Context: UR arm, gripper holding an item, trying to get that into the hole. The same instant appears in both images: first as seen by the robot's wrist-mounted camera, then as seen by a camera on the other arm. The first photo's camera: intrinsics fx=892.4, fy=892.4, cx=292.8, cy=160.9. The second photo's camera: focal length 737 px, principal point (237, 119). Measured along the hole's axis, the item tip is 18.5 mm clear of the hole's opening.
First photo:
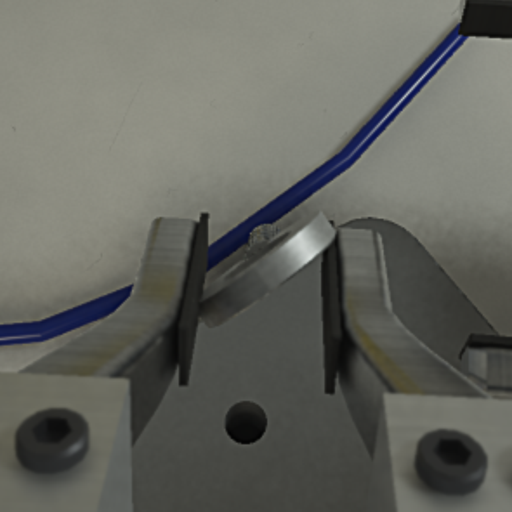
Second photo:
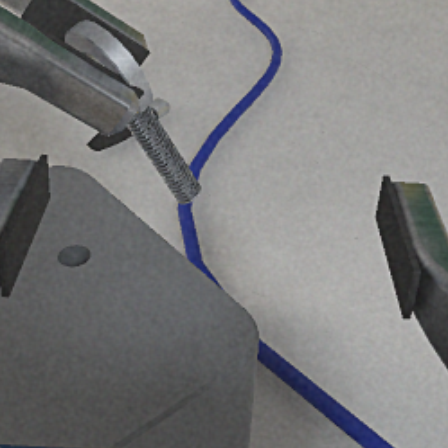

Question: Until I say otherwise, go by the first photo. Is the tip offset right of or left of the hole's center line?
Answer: Right
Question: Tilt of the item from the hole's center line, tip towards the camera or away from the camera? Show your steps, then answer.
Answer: Tip at (267, 241)
30 mm back along its center line: (264, 265)
If it were straight, that would be at (272, 153)
The difference has a component of 100.6 px towards the camera
At about 6.91 px/mm, that's 100.6 / 6.91 = 14.6 mm
Its top leans asin(14.6 / 30) = 29° that way, so its tip points away from the camera
Answer: Away
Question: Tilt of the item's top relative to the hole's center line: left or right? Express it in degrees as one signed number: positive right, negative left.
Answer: -1
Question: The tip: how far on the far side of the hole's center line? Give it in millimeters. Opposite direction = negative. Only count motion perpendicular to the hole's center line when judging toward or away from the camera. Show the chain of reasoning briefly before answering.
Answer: The first photo: tip at (267, 241), hole at (245, 422)
The second photo: tip at (189, 194), hole at (74, 255)
Let g be the gap along the axis, d the offset away from the first photo's camera, and s the offset to the right in the first photo
s ≈ 2.0 mm
In the first photo it looks 28.3 mm out along the axis: 0.2 g + 0.98 d - 0.03 s = 28.3
In the second photo it looks 9.5 mm out along the axis: 0.76 g - 0.12 d - 0.64 s = 9.5
Solving: g = 18.2 mm, d = 25.2 mm
Answer: 25.2
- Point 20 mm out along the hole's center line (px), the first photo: (246, 393)
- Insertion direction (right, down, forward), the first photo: [-0.05, 0.47, 0.88]
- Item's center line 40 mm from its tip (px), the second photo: (86, 37)
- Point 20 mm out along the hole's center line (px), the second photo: (68, 181)
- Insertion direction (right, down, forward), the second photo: [-0.05, 0.86, 0.51]
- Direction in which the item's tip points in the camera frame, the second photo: [0.44, 0.76, 0.47]
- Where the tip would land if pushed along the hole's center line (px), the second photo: (188, 262)
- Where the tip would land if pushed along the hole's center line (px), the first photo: (264, 281)
